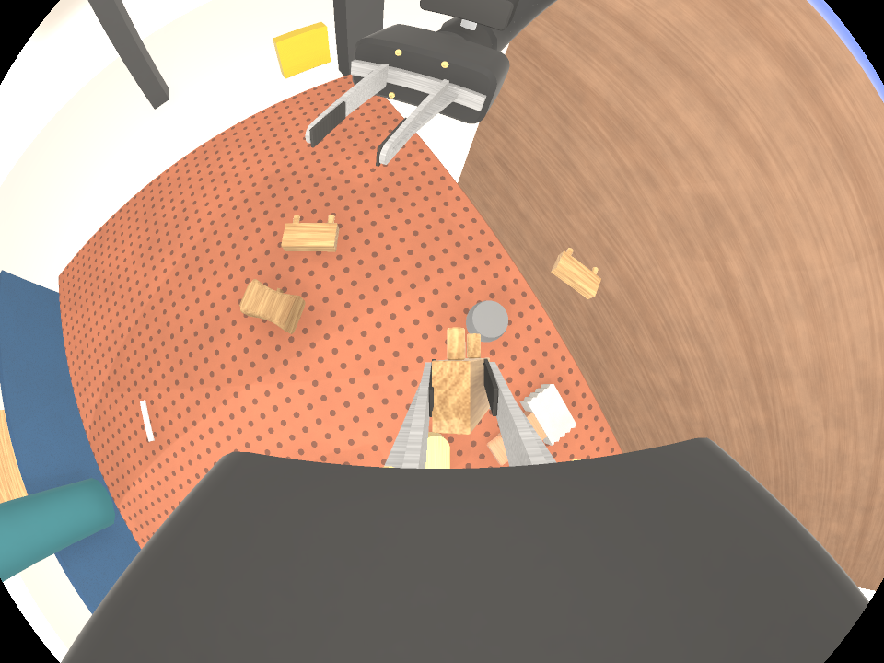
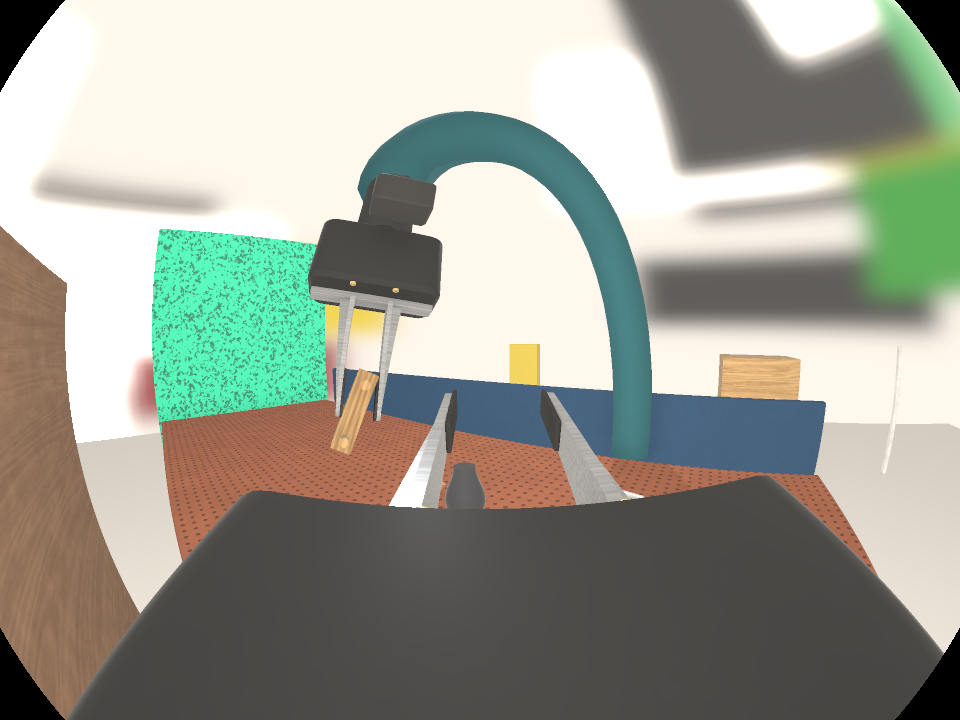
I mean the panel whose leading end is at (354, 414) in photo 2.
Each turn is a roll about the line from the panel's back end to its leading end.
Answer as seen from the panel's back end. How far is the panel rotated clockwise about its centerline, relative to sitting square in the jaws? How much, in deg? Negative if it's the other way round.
-15
